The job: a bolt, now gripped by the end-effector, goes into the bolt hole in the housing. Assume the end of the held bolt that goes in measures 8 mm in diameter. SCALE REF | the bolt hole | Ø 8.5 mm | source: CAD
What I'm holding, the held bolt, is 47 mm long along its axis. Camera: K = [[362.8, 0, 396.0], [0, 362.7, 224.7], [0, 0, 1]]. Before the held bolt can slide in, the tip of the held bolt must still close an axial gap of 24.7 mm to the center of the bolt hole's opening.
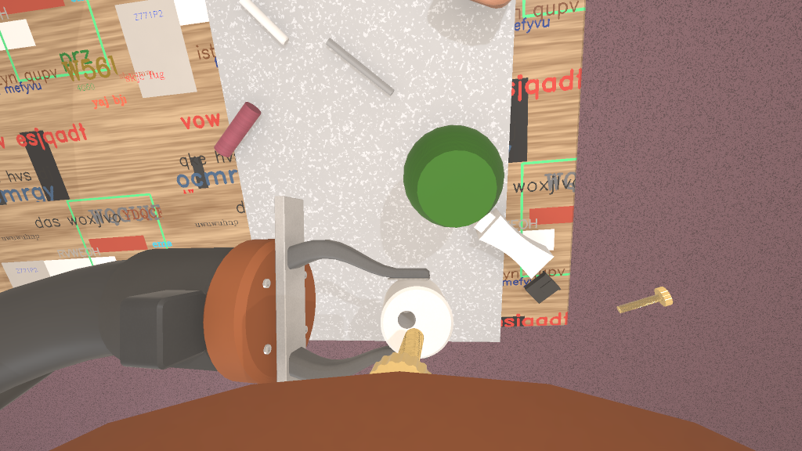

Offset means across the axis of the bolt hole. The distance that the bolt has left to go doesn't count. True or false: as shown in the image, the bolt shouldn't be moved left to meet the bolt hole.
False
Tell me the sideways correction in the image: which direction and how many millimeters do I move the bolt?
Left, 2.4 mm
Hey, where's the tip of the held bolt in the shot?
(414, 337)
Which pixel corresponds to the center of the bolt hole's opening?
(406, 319)
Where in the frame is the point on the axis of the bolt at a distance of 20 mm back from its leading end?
(408, 356)
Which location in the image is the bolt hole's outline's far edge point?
(407, 328)
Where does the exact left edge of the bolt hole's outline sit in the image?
(397, 320)
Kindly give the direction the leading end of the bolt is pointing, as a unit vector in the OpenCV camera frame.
[0.14, -0.03, 0.99]
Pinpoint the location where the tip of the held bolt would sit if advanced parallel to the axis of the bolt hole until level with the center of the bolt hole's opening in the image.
(411, 320)
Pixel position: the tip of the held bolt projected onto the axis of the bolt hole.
(408, 337)
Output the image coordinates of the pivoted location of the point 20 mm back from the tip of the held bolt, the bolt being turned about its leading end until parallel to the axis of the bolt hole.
(416, 356)
